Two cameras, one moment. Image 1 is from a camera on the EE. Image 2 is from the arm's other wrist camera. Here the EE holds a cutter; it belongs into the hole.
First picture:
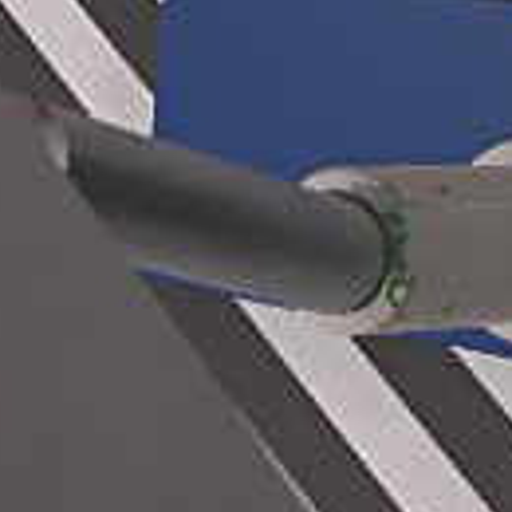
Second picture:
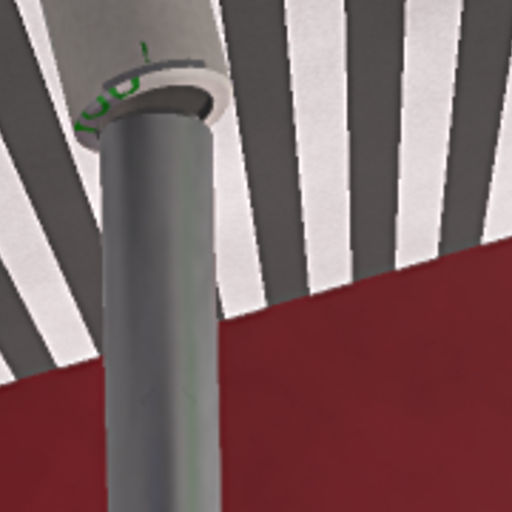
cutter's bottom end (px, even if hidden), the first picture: x=337, y=258
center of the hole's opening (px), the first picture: x=338, y=251
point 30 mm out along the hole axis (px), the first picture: x=64, y=264
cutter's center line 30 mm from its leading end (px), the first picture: x=114, y=193
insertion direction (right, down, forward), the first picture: [0.78, 0.04, 0.62]
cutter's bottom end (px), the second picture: x=155, y=126
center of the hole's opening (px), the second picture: x=154, y=118
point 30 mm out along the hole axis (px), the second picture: x=250, y=492
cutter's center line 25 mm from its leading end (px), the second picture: x=163, y=453
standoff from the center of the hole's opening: 0.9 mm
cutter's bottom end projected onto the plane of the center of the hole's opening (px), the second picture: x=152, y=114
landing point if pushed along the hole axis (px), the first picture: x=345, y=257
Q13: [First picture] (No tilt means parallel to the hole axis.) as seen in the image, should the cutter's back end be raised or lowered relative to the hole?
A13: it should be lowered.
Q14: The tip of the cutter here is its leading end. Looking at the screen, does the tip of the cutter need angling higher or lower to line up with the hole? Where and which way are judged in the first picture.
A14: Higher
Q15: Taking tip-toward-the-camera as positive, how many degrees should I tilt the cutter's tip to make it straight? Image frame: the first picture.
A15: 9 degrees
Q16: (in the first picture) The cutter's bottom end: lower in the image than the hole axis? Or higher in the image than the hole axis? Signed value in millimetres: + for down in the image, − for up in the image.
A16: 0.5
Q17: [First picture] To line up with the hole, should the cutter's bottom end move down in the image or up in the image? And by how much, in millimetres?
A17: up, 0.5 mm
